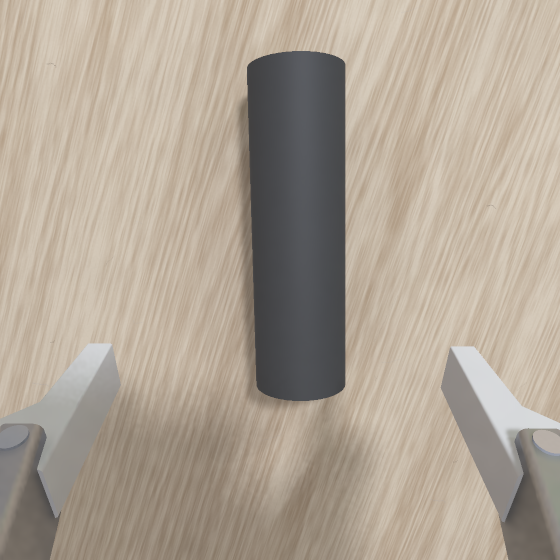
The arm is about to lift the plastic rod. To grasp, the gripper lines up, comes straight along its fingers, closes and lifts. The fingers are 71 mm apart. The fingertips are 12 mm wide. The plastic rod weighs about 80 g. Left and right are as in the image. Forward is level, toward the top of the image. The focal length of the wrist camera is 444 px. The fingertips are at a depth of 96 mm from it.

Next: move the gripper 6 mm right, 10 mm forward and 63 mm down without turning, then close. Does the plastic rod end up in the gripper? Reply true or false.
true

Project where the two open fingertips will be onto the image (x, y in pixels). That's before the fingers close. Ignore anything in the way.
[197, 278] and [397, 279]

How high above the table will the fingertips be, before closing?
16 mm

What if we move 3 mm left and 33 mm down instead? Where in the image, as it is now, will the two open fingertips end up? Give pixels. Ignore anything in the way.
[148, 326] and [392, 328]

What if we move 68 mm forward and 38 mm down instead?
[154, 86] and [408, 88]

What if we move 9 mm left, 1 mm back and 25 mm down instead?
[117, 337] and [379, 339]

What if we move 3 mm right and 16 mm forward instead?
[128, 294] and [464, 297]

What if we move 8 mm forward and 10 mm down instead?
[130, 318] and [432, 321]

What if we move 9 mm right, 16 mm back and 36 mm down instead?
[192, 375] and [429, 377]

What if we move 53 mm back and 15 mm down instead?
[147, 535] and [414, 538]
